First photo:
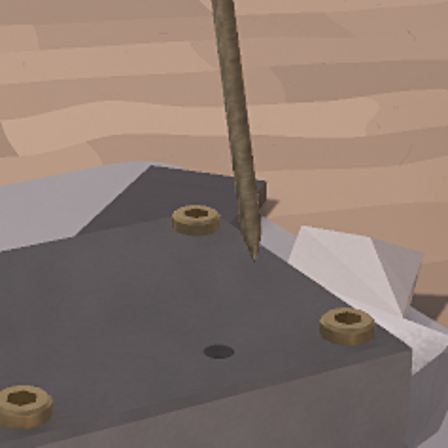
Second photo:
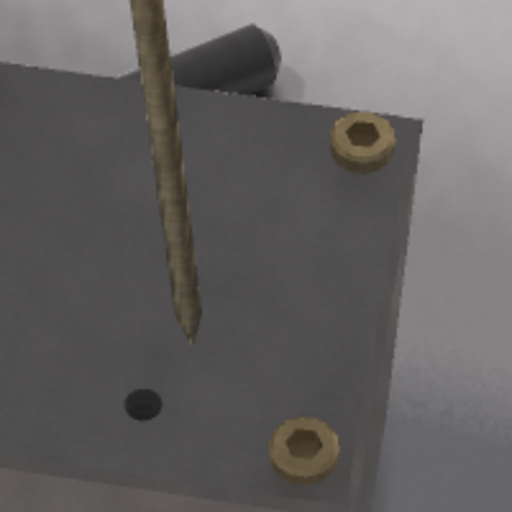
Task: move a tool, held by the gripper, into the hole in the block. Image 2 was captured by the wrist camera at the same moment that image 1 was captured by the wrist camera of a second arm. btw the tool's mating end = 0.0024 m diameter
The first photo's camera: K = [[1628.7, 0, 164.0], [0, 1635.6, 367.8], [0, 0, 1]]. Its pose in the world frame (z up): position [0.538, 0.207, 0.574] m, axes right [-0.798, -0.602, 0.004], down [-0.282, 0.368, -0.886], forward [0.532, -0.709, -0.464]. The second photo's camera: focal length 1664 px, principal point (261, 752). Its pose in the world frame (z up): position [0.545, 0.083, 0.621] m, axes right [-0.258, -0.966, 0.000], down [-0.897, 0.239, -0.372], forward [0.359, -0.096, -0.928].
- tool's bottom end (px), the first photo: (255, 261)
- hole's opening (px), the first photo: (218, 351)
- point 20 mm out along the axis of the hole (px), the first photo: (222, 185)
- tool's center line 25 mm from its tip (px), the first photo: (227, 40)
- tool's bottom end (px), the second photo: (192, 342)
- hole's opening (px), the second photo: (143, 404)
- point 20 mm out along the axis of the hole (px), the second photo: (127, 265)
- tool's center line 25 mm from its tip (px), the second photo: (159, 100)
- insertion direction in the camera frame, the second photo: [0.00, 0.37, 0.93]
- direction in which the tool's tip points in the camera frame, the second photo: [0.06, 0.51, 0.86]
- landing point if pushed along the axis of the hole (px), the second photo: (196, 406)
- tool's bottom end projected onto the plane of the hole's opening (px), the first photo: (252, 340)

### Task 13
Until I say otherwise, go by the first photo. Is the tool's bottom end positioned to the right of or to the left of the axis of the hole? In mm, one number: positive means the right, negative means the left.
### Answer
4

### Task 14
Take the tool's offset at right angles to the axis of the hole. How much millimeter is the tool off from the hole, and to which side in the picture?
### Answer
4 mm to the right

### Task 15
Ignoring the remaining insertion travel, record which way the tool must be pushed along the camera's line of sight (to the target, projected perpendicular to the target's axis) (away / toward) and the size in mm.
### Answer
Toward, 3 mm

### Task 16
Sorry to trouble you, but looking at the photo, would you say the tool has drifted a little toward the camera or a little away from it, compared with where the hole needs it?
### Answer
away

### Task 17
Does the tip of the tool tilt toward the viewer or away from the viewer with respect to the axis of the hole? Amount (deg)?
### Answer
toward, 4.4°

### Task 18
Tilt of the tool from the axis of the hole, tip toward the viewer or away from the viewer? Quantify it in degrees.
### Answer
toward, 4.4°

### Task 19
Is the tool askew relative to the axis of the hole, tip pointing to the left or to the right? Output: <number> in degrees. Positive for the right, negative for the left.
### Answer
8.5

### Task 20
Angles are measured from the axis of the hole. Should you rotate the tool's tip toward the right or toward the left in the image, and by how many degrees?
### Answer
Toward the left, 8.5°
